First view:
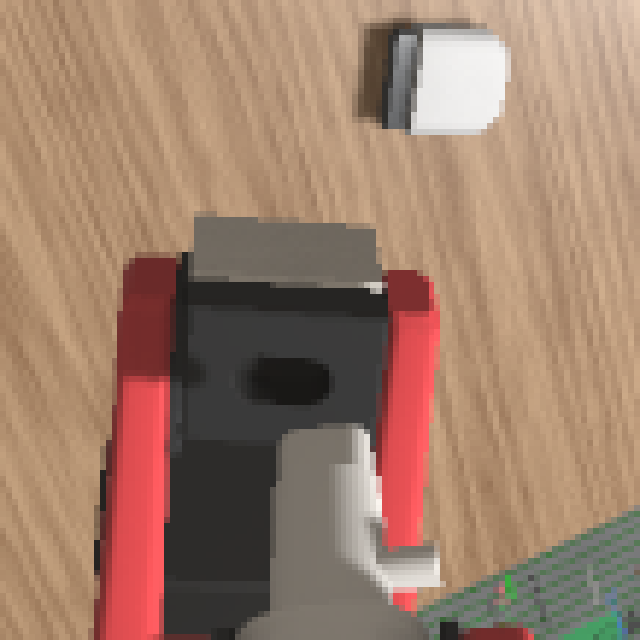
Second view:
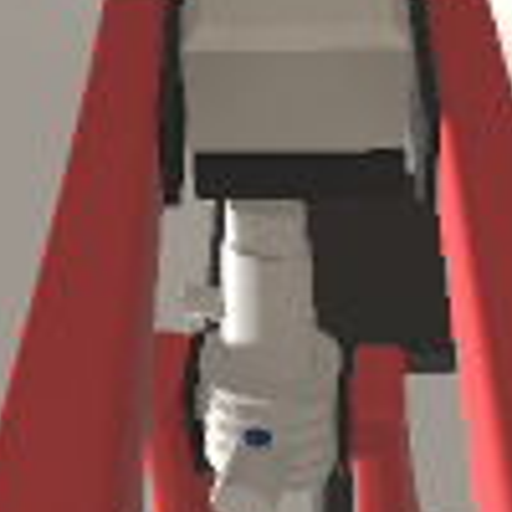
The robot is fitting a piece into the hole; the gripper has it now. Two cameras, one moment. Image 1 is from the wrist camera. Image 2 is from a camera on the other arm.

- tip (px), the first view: (324, 441)
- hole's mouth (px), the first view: (282, 381)
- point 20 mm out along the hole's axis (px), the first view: (286, 492)
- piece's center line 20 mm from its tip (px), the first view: (331, 609)
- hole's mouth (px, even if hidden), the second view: (298, 141)
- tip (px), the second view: (264, 204)
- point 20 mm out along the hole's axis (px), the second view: (301, 250)
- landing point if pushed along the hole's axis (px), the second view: (261, 139)
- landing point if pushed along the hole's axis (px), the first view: (319, 381)

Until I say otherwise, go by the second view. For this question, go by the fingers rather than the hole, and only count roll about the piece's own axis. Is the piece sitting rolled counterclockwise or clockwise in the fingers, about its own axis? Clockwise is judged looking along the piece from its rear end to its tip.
counterclockwise

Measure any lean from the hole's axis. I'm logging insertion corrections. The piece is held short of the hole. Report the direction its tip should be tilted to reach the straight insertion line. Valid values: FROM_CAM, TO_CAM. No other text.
TO_CAM

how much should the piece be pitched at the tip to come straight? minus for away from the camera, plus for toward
+14°

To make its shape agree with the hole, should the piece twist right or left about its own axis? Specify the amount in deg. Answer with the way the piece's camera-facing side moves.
right, 14°

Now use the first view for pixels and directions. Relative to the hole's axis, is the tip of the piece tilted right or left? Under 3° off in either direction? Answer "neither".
neither

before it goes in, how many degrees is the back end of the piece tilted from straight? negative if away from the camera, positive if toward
-14°

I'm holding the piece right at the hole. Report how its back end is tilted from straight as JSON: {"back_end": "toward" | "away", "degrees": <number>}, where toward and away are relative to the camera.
{"back_end": "away", "degrees": 14}
